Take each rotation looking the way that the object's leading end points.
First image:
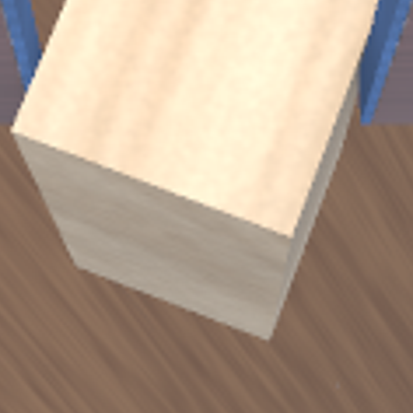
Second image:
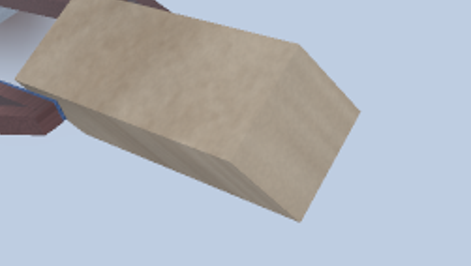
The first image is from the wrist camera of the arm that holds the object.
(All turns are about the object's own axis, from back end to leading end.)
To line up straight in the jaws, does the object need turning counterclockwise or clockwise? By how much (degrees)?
21 deg counterclockwise
